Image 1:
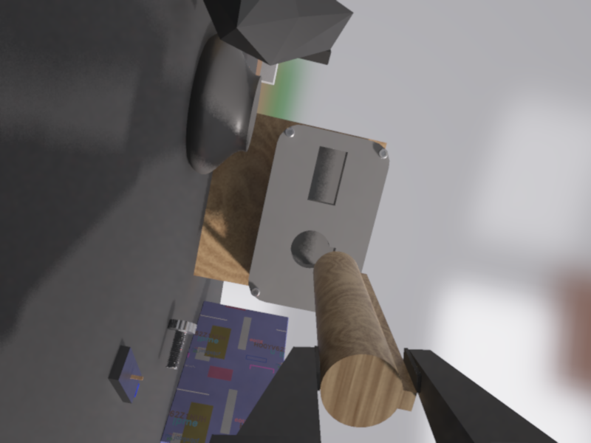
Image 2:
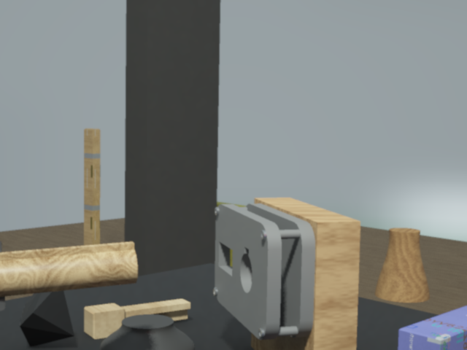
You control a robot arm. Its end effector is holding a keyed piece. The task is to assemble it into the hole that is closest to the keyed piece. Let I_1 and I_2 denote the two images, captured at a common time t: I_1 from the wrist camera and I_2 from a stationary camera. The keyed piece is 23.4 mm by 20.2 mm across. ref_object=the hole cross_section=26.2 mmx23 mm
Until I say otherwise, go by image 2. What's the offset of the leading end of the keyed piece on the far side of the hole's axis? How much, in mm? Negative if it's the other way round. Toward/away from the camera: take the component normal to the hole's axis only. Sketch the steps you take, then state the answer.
Image 2: leading end at (134, 265), hole at (246, 273)
Image 1: leading end at (335, 273), hole at (310, 249)
Let g be the gap along the axis, d the offset away from image 2's camera, and s the offset downward in image 2
s ≈ -7.0 mm
In image 2 it looks 63.4 mm out along the axis: 0.95 g + 0.3 d = 63.4
In image 1 it looks 12.9 mm out along the axis: 0.26 g - 0.93 d - 0.24 s = 12.9
Solving: g = 64.8 mm, d = 6.1 mm
Final answer: 6.1

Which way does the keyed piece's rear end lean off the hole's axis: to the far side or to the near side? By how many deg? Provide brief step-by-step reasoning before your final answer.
If it were straight, the keyed piece would be seen about 81° from end-on
It's seen about 79° from end-on
Its rear end leans 81 - 79 = 2° to the near side, so its leading end points to the far side
Final answer: Near side, 2°

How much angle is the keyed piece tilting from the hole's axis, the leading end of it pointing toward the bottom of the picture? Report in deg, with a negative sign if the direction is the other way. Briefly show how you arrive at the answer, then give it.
Leading end at (134, 265)
50 mm back along its center line: (43, 273)
If it were straight, that would be at (43, 269)
The difference has a component of 4.7 px toward the bottom of the picture
At about 1.84 px/mm, that's 4.7 / 1.84 = 2.6 mm
Its rear end leans asin(2.6 / 50) = 3° that way, so its leading end points toward the top of the picture
Final answer: -3

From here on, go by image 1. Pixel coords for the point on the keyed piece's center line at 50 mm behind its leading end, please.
(346, 324)

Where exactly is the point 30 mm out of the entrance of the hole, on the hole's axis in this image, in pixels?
(314, 264)

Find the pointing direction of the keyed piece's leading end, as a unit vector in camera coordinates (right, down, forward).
[0.02, -0.22, 0.98]

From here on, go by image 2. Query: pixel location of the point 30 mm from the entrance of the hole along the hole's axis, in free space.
(196, 275)

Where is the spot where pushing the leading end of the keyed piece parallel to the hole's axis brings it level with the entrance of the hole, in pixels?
(242, 261)

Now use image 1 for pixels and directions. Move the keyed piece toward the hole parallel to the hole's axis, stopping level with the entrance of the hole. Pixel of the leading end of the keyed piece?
(322, 239)
